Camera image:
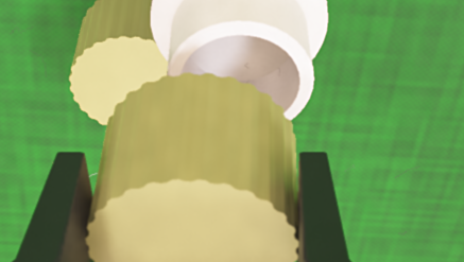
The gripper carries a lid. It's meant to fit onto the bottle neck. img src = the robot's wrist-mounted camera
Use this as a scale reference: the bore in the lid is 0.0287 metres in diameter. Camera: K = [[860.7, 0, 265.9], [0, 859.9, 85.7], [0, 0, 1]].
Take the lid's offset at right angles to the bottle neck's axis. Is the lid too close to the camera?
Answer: No.
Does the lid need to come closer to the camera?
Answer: Yes.
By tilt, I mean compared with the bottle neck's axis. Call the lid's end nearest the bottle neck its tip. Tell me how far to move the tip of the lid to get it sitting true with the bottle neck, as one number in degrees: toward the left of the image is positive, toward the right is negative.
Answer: 2°
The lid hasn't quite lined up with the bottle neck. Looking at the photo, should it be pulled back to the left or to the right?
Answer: It should be pulled back to the right.
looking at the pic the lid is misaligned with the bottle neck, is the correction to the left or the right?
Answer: to the right
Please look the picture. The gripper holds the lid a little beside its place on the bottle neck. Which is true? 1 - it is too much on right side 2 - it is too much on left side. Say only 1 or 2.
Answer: 2
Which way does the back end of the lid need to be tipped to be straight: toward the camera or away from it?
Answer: The back end needs to be tipped toward the camera.
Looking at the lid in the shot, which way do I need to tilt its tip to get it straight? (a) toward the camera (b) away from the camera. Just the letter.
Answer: b
